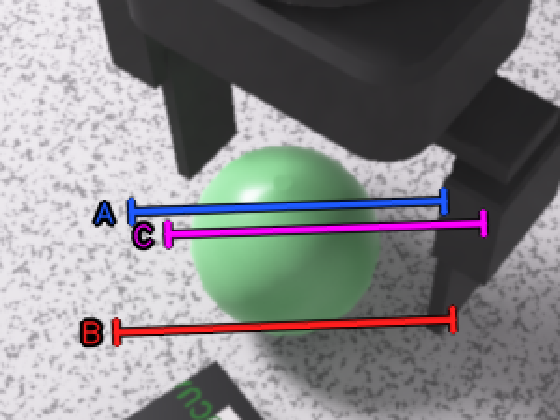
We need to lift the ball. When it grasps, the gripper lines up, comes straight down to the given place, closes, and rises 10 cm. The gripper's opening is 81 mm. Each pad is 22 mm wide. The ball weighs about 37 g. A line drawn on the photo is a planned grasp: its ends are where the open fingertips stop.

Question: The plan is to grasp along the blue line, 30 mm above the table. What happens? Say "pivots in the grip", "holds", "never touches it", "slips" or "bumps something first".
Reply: holds
